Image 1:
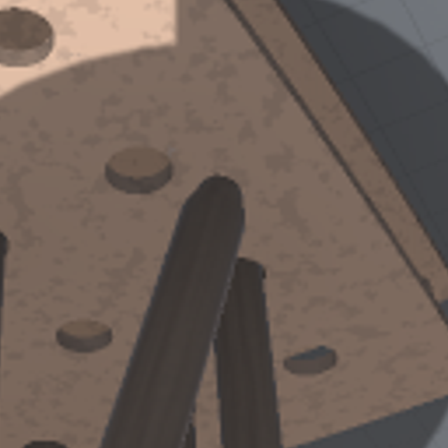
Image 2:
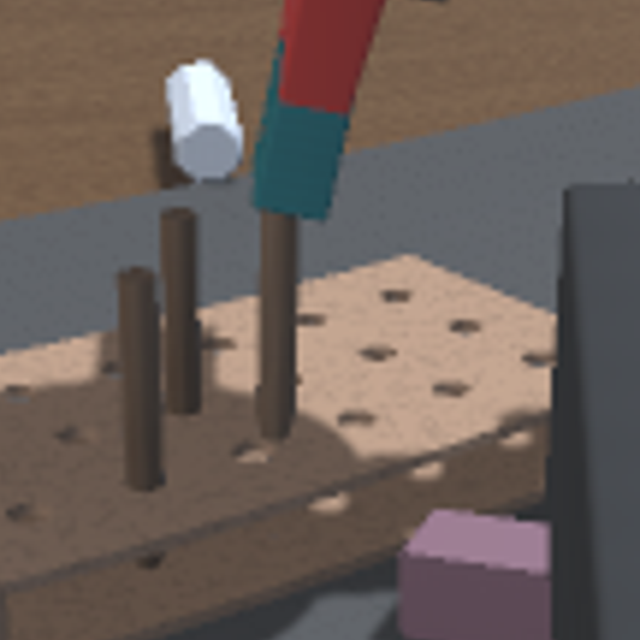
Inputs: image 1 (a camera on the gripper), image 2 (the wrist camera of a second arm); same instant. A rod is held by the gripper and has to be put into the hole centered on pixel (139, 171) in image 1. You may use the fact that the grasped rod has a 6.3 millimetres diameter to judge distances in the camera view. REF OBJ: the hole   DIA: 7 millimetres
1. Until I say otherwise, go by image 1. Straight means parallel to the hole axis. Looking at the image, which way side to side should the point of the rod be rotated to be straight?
Left

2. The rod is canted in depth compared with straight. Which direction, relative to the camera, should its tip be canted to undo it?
Toward the camera

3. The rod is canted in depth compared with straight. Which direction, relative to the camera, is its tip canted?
Away from the camera

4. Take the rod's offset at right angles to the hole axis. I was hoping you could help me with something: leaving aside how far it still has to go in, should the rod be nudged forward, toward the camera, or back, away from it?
back

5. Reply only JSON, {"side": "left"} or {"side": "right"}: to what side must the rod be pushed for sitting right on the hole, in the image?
{"side": "left"}
